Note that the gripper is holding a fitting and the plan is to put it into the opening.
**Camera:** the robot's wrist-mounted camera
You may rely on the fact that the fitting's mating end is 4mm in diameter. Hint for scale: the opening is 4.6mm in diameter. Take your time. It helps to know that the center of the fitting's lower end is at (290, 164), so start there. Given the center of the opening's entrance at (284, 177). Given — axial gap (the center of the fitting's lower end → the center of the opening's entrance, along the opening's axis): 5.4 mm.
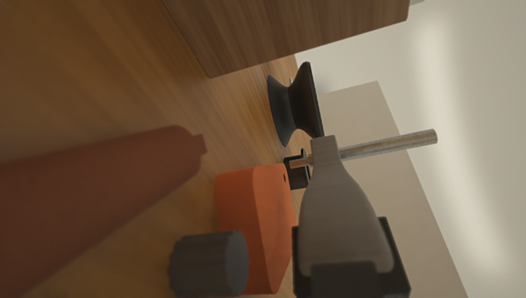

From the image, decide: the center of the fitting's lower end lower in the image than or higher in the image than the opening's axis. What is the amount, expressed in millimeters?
higher, 6 mm
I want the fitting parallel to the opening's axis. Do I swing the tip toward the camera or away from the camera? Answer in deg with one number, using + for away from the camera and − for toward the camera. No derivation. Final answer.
-2
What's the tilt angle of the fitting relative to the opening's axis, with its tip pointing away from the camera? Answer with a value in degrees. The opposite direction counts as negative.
2
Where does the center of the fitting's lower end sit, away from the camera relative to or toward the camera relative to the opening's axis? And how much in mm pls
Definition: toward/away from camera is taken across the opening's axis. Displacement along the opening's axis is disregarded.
Hard to tell from this view: somewhere between 17 mm toward and 5 mm toward. I'd look again from closer, or from another side.
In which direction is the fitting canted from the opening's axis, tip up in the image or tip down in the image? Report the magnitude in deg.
down, 1°
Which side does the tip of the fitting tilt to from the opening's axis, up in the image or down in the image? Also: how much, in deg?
down, 1°
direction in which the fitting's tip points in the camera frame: [-0.94, 0.21, 0.28]
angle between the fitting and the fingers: 90°
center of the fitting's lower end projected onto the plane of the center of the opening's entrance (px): (279, 166)
